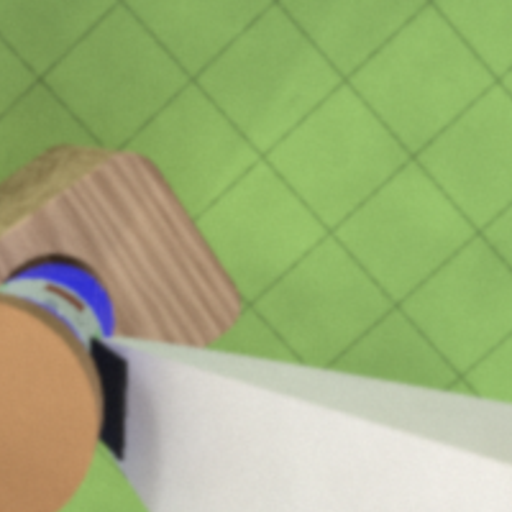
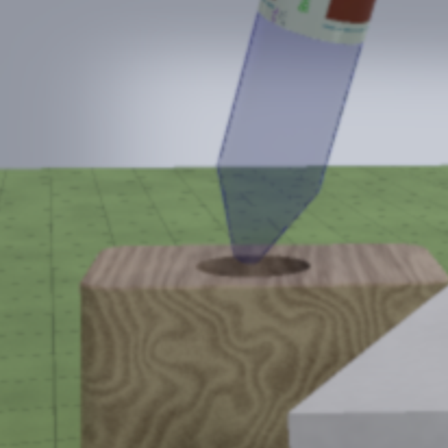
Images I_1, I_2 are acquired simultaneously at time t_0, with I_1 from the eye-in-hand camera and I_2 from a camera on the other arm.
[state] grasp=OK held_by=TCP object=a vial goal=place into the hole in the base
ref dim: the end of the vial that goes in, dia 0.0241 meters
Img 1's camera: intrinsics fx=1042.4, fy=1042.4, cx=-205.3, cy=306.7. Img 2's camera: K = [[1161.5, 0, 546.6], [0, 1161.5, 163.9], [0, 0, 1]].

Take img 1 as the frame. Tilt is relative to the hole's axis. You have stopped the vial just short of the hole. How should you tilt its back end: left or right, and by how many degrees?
Right, 20°

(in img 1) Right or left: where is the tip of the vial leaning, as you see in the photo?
right

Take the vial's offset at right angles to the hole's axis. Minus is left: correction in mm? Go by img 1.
-2.1 mm

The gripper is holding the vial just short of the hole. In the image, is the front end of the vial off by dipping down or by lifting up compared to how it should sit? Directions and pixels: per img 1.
down

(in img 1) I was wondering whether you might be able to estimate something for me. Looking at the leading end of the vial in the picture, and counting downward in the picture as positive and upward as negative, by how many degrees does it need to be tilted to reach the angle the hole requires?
-4°

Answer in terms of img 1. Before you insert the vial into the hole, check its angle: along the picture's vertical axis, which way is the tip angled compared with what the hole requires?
Down
